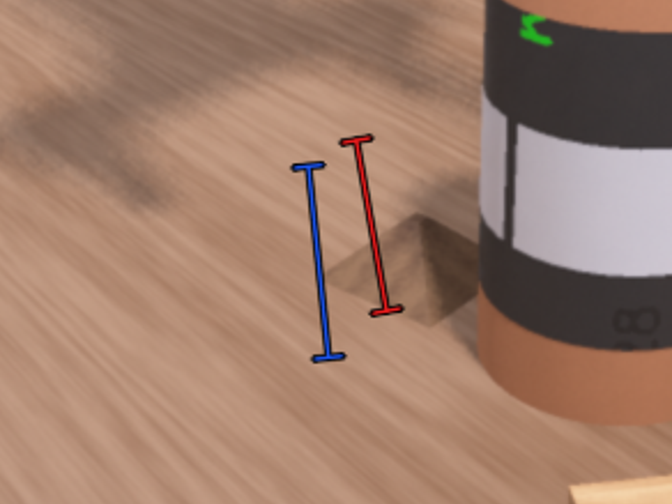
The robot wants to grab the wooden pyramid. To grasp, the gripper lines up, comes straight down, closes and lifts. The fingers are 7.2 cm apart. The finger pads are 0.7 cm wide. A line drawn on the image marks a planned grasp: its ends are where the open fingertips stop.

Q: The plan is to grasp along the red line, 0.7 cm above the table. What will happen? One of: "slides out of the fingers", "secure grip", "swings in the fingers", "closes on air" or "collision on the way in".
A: slides out of the fingers
